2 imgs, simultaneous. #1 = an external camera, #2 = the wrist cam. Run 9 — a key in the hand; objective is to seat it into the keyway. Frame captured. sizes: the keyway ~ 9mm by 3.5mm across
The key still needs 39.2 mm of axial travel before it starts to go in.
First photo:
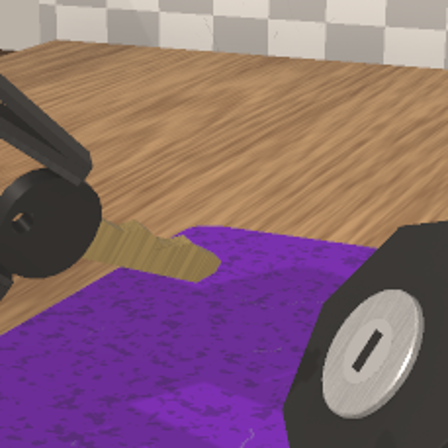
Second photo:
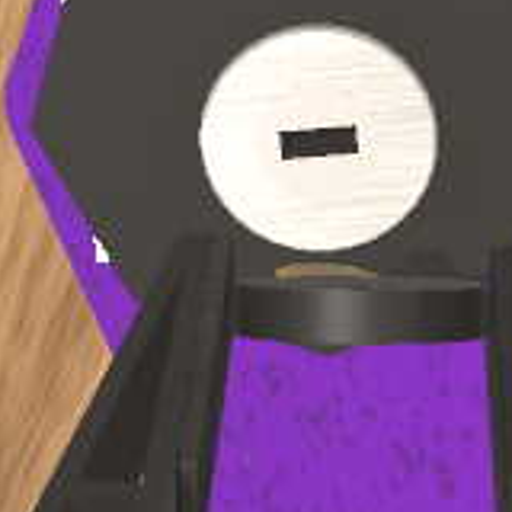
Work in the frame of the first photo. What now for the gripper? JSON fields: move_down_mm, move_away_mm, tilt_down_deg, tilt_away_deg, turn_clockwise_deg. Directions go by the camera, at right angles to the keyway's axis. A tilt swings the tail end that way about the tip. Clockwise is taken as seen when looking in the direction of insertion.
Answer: {"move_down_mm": 0.1, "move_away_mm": 1.4, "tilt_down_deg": -12, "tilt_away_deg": 20, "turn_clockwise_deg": -7}
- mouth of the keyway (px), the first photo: [367, 350]
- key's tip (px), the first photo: [214, 262]
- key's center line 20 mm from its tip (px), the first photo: [134, 244]
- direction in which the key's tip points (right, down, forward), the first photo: [0.70, 0.15, 0.70]
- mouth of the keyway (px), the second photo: [318, 142]
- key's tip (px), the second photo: [303, 278]
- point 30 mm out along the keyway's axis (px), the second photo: [310, 250]
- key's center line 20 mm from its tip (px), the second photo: [328, 291]
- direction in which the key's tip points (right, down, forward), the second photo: [-0.12, 0.15, 0.98]
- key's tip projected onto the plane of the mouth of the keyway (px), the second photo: [315, 131]
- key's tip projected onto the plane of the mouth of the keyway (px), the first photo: [370, 352]
